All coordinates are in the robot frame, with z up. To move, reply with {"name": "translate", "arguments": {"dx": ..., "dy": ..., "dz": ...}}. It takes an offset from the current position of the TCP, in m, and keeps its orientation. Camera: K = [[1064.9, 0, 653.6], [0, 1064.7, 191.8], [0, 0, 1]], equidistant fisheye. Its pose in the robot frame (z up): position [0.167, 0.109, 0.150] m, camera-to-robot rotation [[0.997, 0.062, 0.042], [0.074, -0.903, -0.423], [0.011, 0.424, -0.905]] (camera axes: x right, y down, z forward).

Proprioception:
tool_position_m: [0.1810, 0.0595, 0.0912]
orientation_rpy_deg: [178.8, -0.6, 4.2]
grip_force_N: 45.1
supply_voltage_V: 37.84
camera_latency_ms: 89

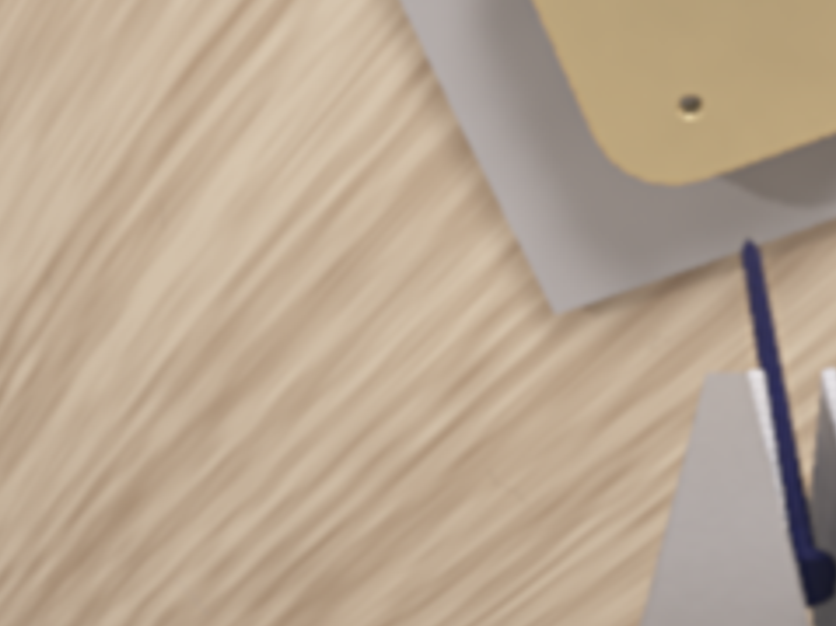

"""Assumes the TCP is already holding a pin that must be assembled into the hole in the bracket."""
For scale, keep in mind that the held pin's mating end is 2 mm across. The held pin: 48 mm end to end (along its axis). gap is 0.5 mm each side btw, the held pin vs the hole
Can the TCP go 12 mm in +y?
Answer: {"name": "translate", "arguments": {"dx": 0.0000, "dy": 0.0120, "dz": 0.0000}}
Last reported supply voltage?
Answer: 37.84 V
